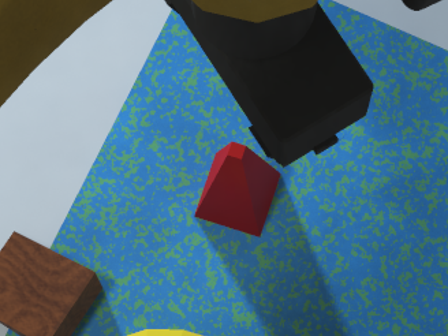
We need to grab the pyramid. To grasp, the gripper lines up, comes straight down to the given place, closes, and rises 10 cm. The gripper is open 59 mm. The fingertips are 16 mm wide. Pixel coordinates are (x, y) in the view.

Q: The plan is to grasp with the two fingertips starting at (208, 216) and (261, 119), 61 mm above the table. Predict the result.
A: It's held firmly, and lifts cleanly.
